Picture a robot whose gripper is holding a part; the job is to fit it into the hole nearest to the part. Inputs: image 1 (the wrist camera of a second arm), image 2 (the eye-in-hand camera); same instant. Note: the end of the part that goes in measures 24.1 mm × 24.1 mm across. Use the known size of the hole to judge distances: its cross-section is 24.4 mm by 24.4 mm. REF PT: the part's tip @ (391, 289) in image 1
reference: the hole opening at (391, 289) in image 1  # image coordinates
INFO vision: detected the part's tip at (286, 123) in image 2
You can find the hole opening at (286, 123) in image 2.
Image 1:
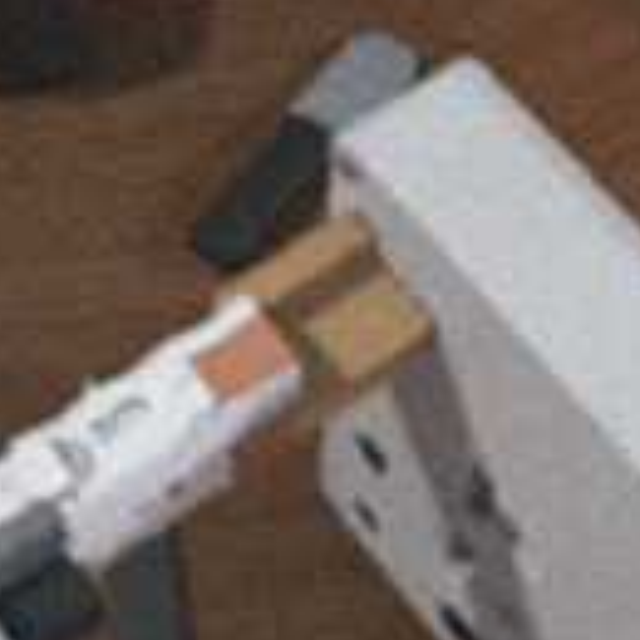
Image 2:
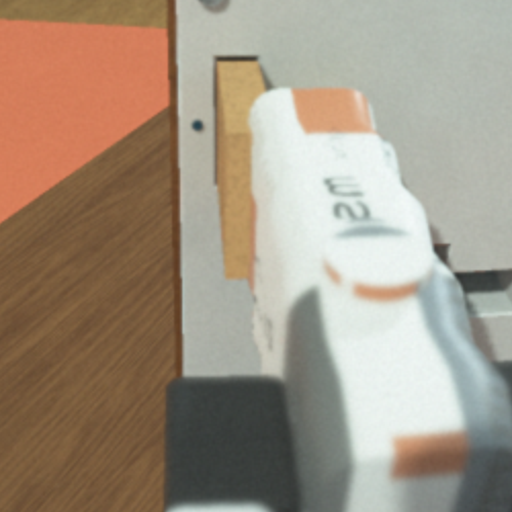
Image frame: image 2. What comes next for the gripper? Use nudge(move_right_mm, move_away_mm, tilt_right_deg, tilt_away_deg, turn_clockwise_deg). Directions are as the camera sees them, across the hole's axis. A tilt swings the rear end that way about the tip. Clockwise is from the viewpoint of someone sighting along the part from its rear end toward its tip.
nudge(0.0, 0.0, 0, 0, 0)
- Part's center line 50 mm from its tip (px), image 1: (158, 443)
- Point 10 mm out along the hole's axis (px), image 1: (347, 319)
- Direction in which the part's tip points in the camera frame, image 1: [0.80, -0.53, 0.28]
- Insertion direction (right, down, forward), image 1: [0.80, -0.53, 0.28]
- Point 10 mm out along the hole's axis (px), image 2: (293, 148)
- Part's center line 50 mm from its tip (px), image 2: (331, 290)
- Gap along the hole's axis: 0.0002 m
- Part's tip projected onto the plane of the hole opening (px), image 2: (286, 123)
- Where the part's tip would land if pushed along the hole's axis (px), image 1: (391, 289)
